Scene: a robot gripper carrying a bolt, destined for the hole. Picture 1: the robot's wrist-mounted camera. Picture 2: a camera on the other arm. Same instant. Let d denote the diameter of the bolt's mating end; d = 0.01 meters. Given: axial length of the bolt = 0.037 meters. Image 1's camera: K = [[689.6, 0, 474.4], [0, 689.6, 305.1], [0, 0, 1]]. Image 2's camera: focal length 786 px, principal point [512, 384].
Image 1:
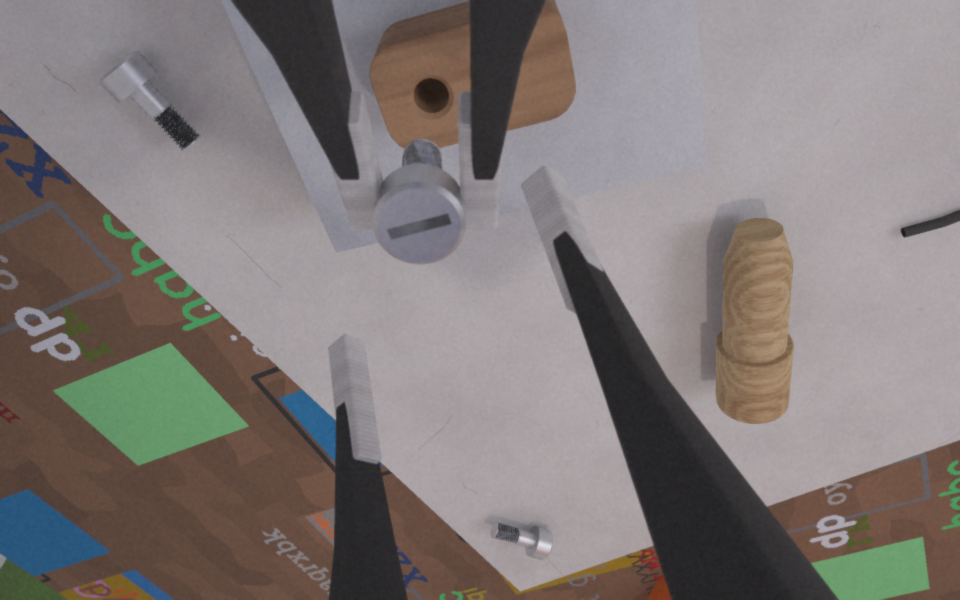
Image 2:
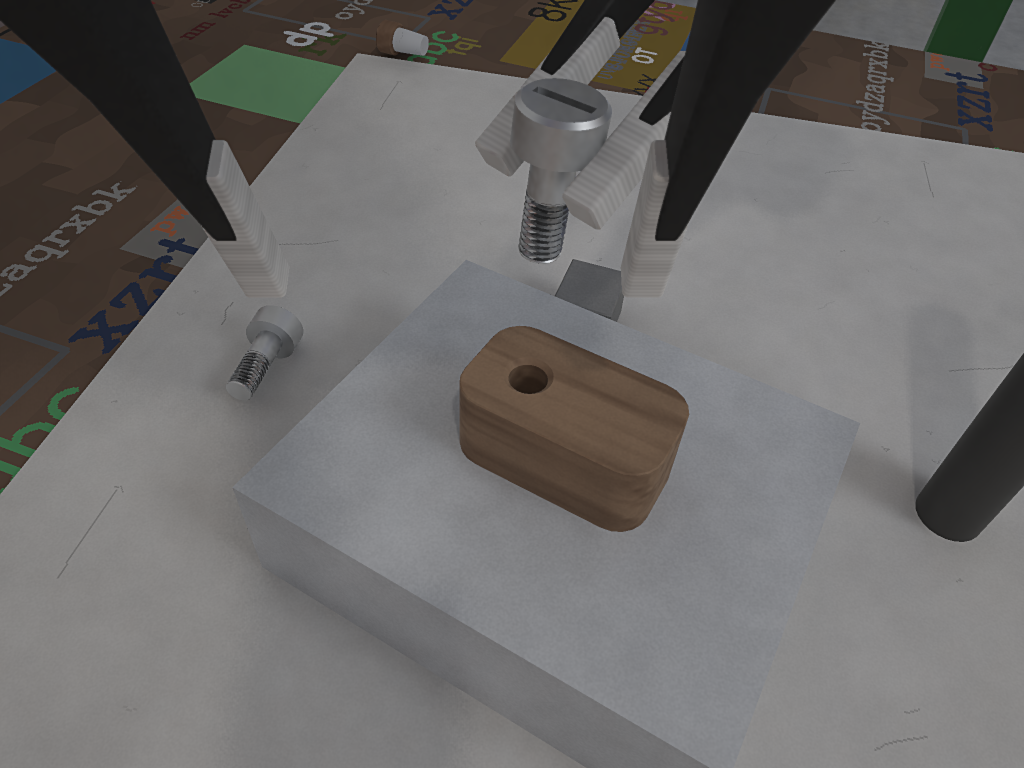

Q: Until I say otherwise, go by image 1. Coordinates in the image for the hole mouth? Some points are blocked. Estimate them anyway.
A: [431, 97]

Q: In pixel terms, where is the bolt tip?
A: [422, 157]

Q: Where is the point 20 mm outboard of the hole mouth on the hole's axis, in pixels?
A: [427, 123]

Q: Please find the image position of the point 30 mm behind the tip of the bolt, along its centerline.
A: [419, 211]

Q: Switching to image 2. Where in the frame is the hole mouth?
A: [528, 375]

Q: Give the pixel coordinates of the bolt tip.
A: [539, 251]

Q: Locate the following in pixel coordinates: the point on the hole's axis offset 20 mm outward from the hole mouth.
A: [533, 320]

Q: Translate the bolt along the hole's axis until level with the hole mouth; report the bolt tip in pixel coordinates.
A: [528, 375]

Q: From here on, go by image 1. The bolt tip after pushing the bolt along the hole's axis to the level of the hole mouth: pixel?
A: [431, 97]

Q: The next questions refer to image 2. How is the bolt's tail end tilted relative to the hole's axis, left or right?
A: Right

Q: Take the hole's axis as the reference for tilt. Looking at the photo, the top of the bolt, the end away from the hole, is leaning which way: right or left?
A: right

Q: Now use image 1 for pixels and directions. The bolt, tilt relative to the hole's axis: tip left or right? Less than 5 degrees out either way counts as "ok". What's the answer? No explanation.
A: ok

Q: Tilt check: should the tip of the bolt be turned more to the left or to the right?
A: right
